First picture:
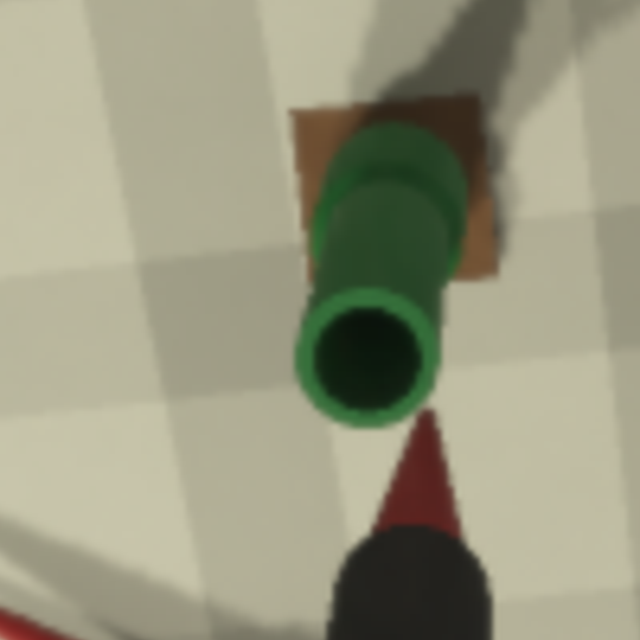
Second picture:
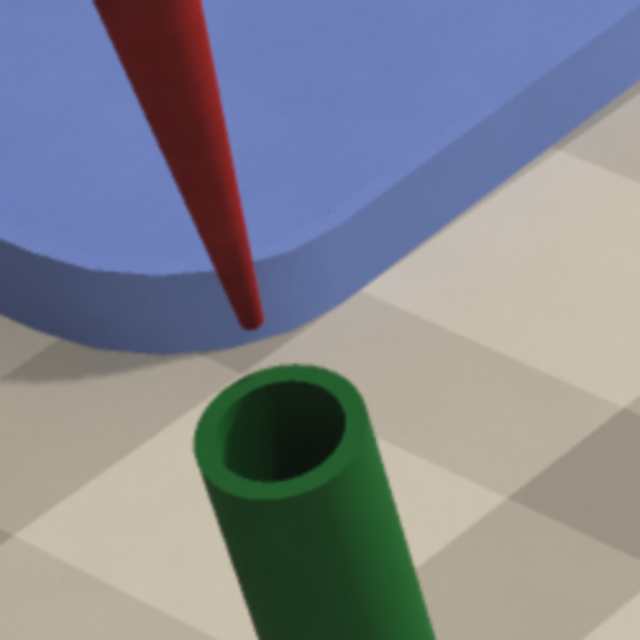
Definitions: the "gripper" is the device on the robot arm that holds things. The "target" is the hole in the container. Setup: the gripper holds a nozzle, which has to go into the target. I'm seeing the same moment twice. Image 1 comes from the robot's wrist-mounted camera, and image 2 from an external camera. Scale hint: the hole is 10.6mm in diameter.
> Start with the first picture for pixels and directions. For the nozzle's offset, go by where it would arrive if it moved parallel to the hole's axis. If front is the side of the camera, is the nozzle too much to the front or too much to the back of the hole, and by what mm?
Too much to the back, 3.4 mm.
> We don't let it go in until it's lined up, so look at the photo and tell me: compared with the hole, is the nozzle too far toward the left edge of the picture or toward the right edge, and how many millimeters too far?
Toward the right edge, 6.3 mm
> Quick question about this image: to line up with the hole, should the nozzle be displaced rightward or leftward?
It should be displaced leftward.
